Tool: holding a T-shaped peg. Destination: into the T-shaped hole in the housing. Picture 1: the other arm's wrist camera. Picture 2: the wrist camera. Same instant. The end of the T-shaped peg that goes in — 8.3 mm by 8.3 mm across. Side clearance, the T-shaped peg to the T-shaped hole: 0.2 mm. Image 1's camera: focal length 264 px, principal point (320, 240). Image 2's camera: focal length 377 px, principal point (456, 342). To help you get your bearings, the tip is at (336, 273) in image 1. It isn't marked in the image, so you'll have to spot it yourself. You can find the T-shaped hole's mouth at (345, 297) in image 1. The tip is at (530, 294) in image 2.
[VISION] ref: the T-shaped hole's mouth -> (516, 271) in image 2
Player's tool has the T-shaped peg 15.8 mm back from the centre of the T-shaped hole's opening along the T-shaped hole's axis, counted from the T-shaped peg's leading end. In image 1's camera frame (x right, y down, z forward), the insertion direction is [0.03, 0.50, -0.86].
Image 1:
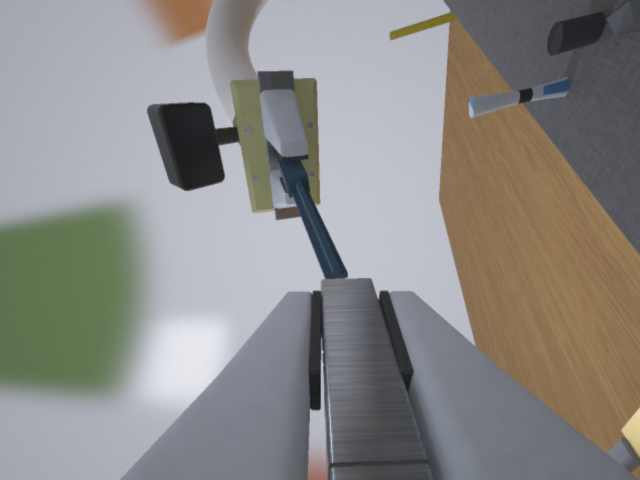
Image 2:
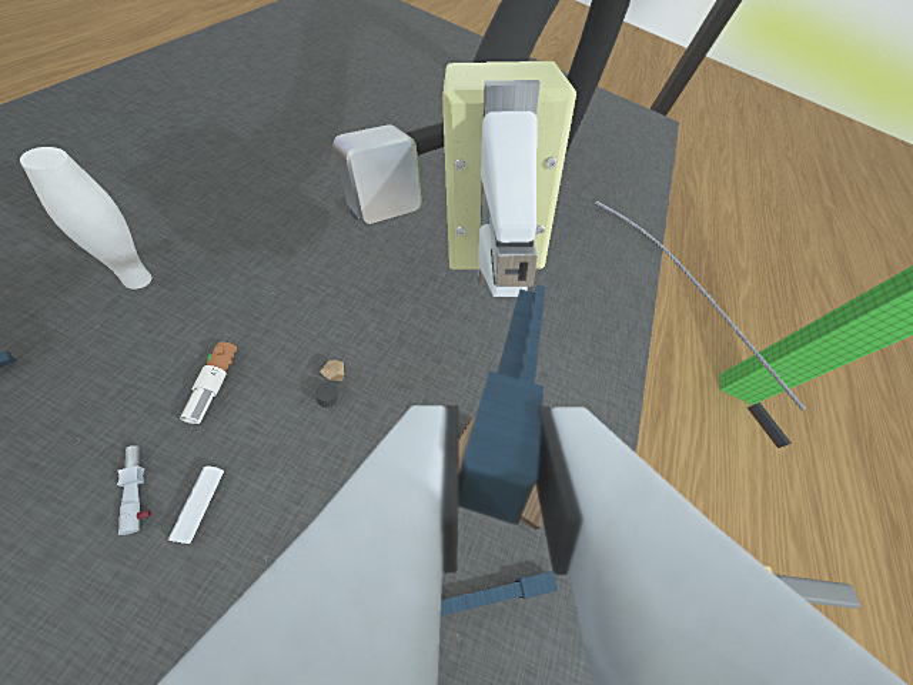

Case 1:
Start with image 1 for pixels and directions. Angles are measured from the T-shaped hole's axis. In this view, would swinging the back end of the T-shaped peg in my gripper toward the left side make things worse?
Yes

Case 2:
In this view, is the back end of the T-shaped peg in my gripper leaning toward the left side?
Yes

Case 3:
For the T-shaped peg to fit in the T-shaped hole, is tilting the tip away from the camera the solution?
No

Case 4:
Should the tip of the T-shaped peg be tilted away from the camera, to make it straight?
No

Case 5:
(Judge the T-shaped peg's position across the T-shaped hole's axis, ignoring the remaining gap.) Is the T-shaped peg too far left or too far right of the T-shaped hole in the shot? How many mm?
Left, 1.7 mm

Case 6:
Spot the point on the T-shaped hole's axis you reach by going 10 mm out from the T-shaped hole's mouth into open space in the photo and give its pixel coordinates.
(342, 276)

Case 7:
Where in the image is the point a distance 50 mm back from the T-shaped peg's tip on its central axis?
(303, 196)

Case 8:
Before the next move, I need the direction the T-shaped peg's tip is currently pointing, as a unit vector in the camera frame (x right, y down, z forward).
[0.29, 0.66, -0.69]

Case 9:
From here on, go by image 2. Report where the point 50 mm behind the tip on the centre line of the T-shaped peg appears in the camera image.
(514, 374)

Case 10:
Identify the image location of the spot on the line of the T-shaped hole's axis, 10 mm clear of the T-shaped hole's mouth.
(518, 287)

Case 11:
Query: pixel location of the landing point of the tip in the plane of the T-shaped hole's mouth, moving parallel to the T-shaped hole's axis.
(525, 268)

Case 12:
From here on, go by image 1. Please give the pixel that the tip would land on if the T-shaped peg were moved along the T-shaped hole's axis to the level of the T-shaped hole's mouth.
(340, 305)

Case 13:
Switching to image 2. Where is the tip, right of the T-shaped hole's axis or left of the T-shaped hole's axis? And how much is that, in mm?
right, 3.6 mm

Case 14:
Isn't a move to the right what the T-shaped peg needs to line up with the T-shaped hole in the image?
No
